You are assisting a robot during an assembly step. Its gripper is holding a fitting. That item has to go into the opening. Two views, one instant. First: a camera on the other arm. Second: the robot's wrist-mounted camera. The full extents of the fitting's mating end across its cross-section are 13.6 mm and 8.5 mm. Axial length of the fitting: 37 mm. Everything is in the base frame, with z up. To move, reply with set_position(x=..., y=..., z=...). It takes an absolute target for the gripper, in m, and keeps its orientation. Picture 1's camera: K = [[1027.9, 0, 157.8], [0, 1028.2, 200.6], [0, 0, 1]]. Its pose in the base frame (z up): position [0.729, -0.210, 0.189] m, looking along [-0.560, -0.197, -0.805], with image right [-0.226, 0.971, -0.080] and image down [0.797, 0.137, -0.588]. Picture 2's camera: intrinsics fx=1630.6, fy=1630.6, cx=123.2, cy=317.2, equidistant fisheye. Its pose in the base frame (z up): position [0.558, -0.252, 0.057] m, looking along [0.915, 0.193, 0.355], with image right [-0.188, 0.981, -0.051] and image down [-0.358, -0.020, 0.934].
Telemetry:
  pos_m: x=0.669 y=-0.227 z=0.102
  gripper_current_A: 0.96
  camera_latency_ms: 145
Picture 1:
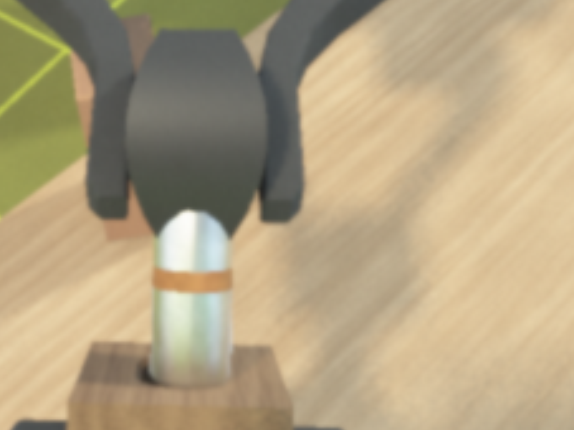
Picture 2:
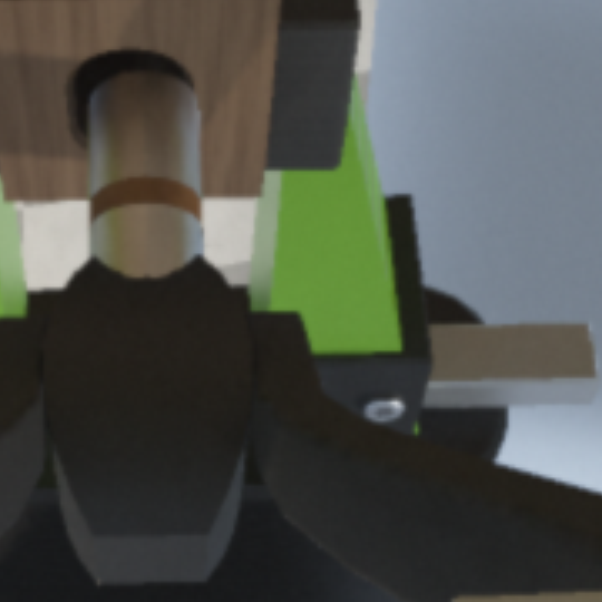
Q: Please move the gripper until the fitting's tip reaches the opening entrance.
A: set_position(x=0.668, y=-0.228, z=0.101)
